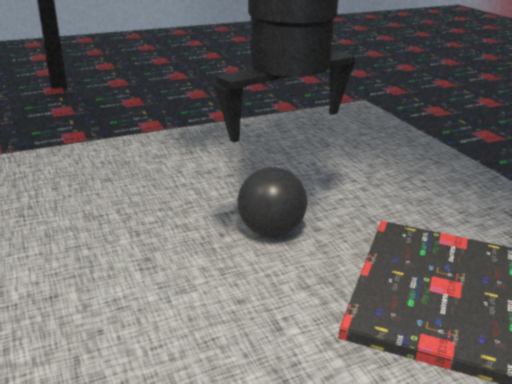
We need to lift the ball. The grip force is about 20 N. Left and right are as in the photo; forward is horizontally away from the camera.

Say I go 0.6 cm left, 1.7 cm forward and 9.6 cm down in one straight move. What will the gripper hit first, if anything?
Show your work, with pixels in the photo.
Path of the gripper's tip: (286, 126) to (274, 219)
Height above the table: 10.5 cm to 0.8 cm
After 9.0 cm, the body of the gripper hits the ball at (272, 172).
Answer: The ball
